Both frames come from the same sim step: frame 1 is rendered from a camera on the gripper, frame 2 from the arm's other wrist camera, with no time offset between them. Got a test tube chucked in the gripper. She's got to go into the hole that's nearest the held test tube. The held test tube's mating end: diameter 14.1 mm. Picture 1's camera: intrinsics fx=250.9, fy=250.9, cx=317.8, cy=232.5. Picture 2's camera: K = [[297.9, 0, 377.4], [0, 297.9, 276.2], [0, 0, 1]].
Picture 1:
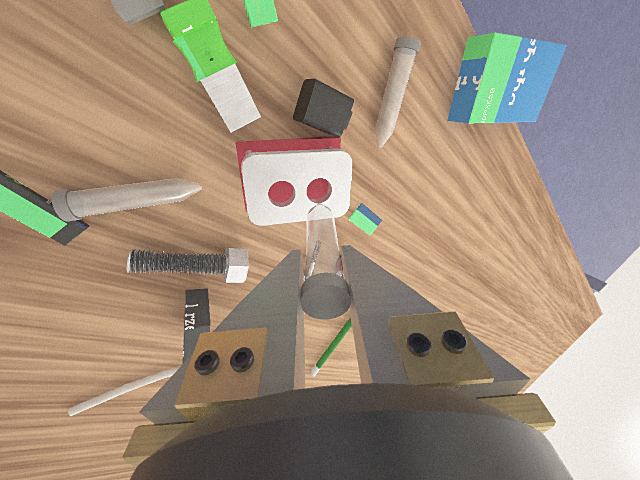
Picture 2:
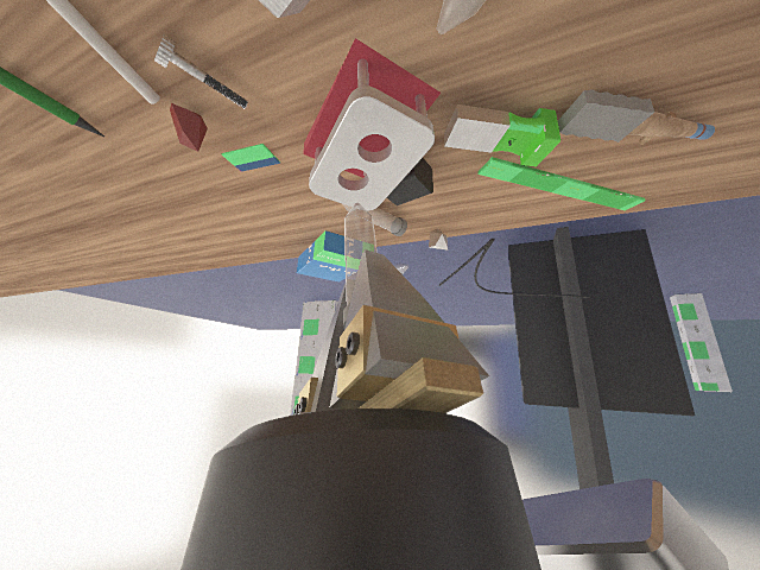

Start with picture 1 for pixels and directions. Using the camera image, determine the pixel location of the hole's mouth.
(319, 191)
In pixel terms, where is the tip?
(319, 206)
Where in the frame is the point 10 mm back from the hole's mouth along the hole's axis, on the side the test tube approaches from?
(323, 196)
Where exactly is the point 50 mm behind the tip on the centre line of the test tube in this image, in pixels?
(323, 263)
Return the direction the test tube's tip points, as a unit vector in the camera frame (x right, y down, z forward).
[-0.02, -0.55, 0.83]
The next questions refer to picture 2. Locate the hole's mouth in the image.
(353, 179)
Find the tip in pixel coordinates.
(357, 205)
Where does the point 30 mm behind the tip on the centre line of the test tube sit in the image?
(360, 247)
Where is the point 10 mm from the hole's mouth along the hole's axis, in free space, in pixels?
(353, 193)
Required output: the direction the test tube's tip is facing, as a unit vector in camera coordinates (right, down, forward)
[-0.09, -0.77, 0.63]
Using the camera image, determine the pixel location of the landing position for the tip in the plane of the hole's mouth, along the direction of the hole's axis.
(357, 172)
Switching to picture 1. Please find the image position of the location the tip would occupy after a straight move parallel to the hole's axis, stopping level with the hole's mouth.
(310, 192)
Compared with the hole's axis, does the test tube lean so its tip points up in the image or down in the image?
up
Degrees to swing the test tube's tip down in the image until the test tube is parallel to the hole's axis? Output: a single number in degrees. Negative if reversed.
4
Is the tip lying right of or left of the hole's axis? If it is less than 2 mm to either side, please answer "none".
left
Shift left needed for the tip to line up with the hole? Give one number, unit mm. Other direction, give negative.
-6
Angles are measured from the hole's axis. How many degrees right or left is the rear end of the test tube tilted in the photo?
13° left.
